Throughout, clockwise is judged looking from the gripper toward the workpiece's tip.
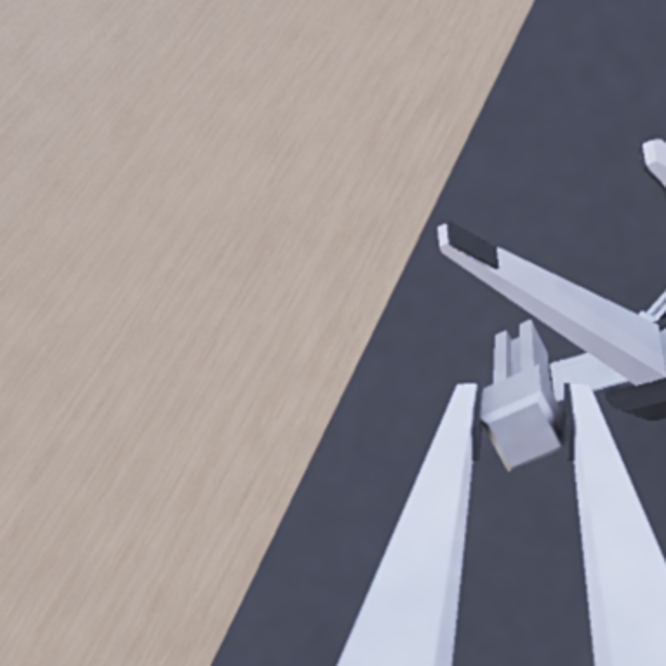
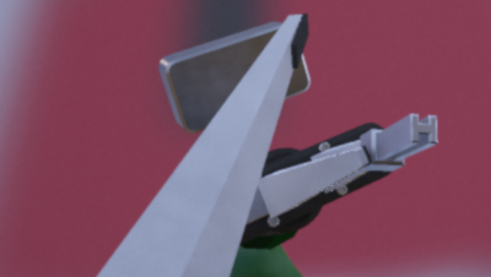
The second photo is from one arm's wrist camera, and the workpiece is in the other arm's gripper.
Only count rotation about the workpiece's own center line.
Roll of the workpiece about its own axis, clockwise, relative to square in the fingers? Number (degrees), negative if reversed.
-25
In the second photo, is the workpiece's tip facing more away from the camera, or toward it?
Toward
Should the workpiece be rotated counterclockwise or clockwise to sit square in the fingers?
Clockwise
